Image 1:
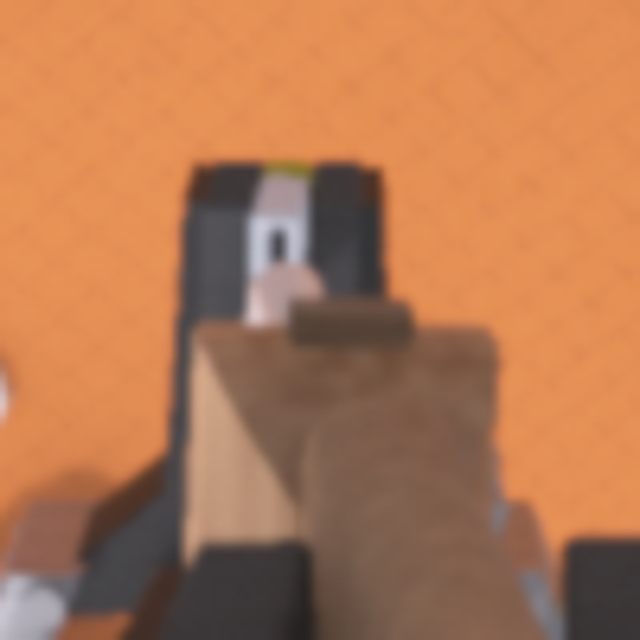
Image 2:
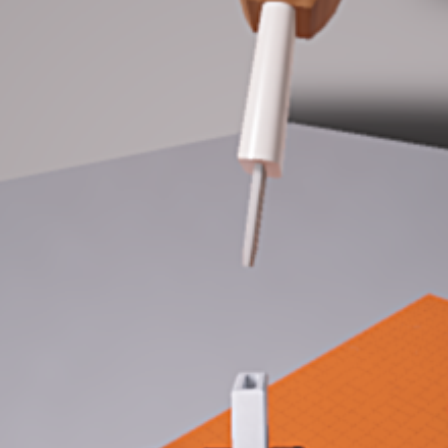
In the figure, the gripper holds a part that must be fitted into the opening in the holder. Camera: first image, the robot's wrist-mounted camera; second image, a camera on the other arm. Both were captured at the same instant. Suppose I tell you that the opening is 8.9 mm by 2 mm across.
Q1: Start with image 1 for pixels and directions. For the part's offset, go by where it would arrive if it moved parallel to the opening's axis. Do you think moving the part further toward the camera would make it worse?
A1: Yes
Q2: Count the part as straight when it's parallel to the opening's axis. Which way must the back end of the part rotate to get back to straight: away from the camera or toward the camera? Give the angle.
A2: Away from the camera, 4°
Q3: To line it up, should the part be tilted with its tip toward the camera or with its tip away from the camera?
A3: Tilt it 4° with its tip toward the camera.
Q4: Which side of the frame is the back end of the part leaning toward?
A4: Right
